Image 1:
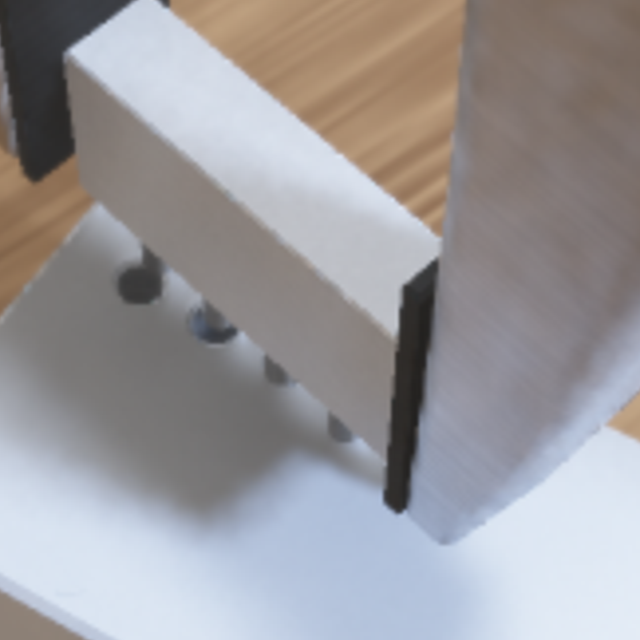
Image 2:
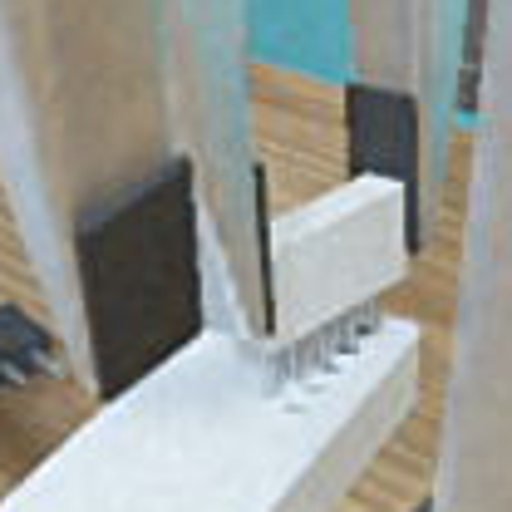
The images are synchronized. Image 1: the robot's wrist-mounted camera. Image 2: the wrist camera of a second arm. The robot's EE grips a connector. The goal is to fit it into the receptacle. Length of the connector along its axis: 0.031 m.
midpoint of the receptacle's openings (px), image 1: (292, 361)
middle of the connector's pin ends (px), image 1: (282, 369)
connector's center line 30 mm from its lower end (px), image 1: (282, 180)
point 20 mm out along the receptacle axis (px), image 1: (304, 227)
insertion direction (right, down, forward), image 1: [-0.07, 0.58, 0.81]
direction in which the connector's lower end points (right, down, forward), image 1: [-0.02, 0.53, 0.85]
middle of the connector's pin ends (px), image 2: (324, 362)
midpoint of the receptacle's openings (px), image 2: (331, 367)
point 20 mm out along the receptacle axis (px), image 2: (334, 273)
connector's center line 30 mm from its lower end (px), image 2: (316, 218)
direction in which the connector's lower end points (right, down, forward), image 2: [0.04, 0.85, 0.53]
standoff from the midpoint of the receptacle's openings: 1 mm
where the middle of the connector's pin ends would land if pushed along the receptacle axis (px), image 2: (324, 365)
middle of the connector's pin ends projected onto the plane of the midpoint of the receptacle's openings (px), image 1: (281, 373)

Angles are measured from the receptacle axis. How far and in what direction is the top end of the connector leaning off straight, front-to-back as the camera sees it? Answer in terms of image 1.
4° toward the camera

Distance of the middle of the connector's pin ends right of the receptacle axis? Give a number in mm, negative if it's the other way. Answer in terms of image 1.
-1

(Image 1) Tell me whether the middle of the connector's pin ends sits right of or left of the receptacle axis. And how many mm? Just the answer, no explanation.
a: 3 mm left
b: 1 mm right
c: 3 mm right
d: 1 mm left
d

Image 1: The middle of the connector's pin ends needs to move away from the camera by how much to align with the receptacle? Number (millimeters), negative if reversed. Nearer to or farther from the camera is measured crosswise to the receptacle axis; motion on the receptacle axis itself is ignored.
+1

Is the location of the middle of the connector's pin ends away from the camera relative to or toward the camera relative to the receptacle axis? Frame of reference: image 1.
toward

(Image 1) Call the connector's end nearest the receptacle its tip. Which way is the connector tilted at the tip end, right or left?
Right

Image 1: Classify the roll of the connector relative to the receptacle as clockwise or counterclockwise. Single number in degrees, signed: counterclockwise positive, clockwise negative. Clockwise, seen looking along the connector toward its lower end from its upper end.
-15
